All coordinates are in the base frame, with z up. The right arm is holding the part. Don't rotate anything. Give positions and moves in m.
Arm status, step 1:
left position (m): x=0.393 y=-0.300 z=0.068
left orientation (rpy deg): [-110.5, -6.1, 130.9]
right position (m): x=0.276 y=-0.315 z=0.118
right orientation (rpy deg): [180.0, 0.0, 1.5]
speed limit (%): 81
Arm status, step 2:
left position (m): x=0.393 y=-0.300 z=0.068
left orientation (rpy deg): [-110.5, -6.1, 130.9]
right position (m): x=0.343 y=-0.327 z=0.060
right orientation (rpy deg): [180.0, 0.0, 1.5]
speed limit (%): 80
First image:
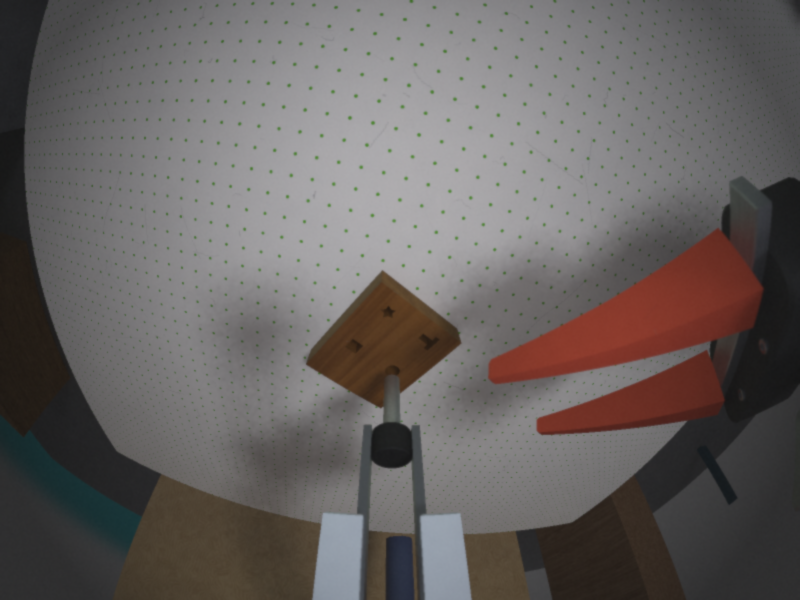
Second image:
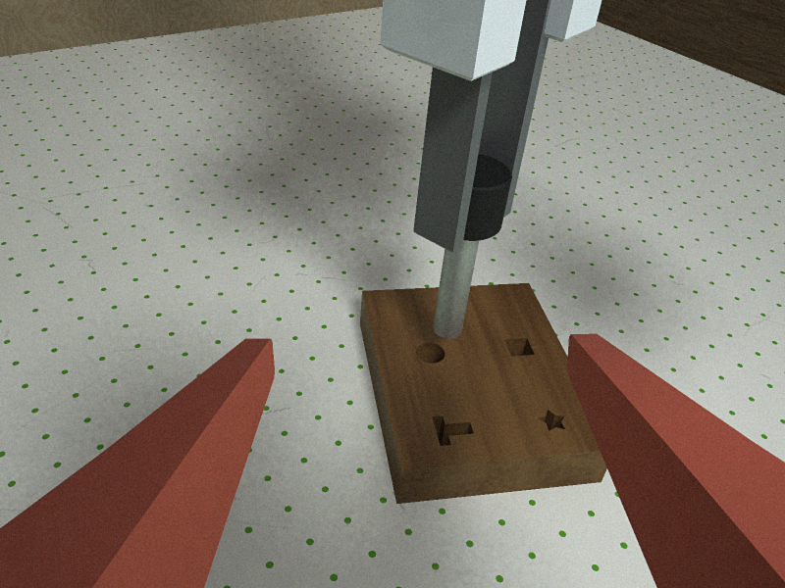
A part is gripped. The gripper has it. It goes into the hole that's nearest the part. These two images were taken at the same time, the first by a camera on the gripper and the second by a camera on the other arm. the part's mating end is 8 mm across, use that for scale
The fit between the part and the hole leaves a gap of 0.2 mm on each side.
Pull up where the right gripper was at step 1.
x=0.276 y=-0.315 z=0.118

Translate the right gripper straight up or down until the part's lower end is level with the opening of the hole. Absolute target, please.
x=0.343 y=-0.327 z=0.049
